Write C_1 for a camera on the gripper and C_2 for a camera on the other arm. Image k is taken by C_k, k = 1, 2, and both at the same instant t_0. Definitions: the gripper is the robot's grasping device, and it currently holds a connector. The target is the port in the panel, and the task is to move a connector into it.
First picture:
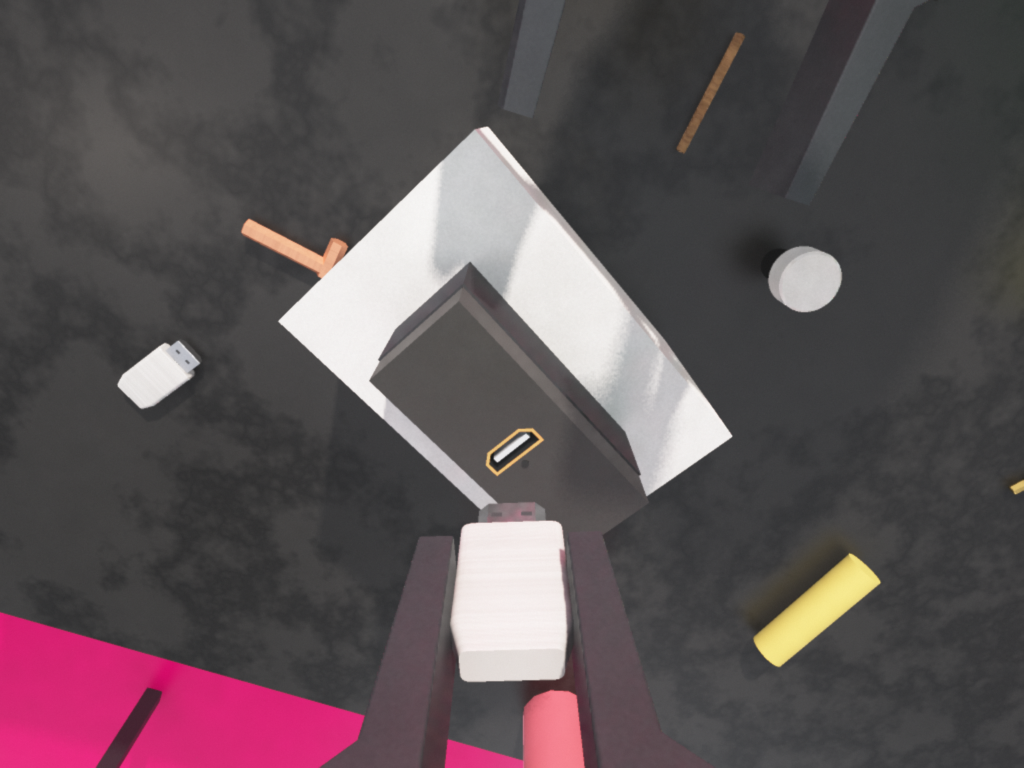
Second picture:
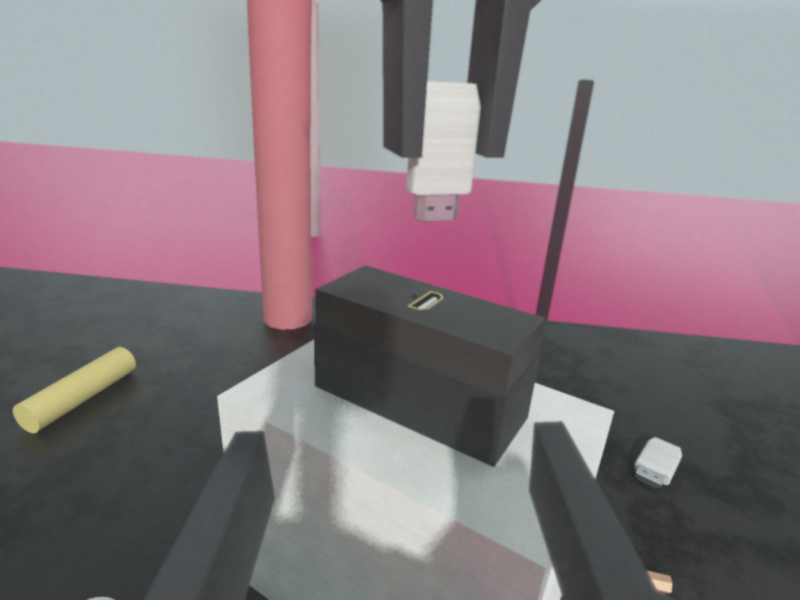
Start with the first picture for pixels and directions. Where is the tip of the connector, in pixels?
[512, 511]
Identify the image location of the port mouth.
[511, 449]
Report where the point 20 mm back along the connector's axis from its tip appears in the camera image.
[512, 574]
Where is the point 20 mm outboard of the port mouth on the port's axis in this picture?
[511, 492]
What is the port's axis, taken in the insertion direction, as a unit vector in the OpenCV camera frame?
[0.00, -0.39, 0.92]
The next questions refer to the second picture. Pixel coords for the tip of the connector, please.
[436, 219]
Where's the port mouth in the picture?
[427, 300]
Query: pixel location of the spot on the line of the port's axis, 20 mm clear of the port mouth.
[432, 246]
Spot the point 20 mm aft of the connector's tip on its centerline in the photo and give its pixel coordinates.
[441, 155]
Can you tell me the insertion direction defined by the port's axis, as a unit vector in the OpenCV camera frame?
[-0.05, 0.91, 0.42]
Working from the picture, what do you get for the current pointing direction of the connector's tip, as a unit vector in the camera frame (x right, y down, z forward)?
[-0.05, 0.91, 0.42]
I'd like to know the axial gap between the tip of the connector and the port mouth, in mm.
29.7
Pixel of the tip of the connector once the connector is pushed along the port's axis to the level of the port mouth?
[428, 302]
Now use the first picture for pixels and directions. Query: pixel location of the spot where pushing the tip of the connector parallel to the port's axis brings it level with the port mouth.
[512, 444]
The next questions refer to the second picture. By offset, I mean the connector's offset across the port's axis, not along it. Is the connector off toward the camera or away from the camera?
toward the camera
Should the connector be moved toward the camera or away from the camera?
away from the camera
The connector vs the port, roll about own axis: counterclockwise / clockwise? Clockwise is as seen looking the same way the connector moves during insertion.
Clockwise
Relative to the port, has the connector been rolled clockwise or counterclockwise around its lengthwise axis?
Clockwise
